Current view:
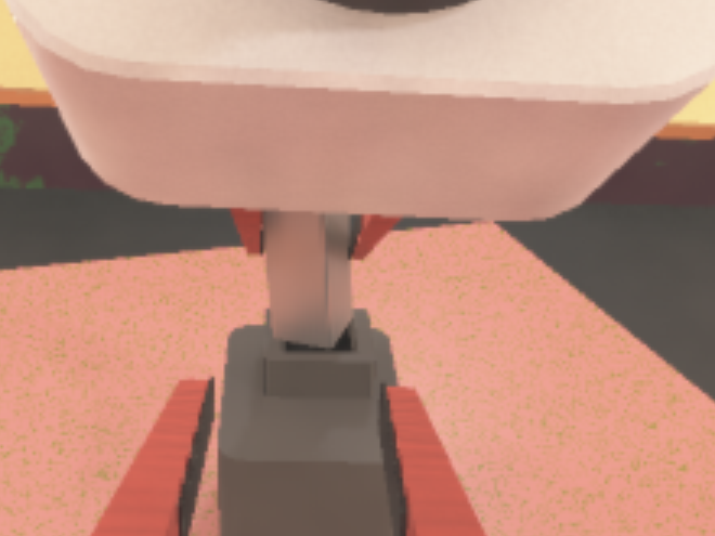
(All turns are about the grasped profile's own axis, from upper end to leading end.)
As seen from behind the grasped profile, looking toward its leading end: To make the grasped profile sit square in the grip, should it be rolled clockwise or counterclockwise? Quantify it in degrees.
24 deg counterclockwise
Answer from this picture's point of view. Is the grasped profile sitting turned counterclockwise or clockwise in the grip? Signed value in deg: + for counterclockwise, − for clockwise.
-24
